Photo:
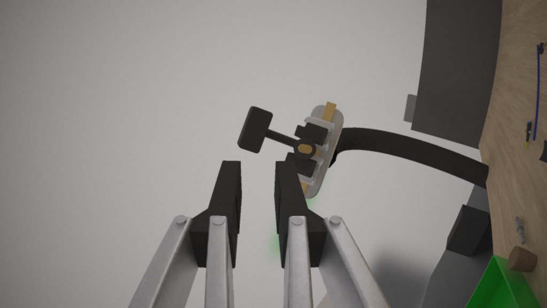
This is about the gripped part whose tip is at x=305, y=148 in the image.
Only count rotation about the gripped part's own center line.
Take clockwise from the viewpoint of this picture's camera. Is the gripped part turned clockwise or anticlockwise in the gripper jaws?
Anticlockwise

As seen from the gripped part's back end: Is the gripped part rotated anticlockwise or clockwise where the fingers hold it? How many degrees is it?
Clockwise, 10°

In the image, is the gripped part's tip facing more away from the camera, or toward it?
Toward

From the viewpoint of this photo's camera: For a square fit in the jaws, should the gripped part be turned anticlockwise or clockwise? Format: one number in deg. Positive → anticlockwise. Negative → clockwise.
-10
